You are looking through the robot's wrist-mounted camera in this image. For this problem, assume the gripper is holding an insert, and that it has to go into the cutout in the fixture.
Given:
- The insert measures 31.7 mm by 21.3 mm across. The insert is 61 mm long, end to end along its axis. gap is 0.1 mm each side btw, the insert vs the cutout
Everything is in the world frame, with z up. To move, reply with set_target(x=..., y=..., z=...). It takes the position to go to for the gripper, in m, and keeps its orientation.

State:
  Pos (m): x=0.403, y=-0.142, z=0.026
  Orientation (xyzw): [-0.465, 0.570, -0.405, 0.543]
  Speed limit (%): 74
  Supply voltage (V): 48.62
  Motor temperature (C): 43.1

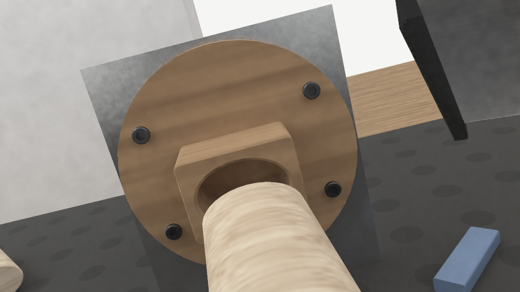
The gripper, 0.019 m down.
set_target(x=0.403, y=-0.142, z=0.007)
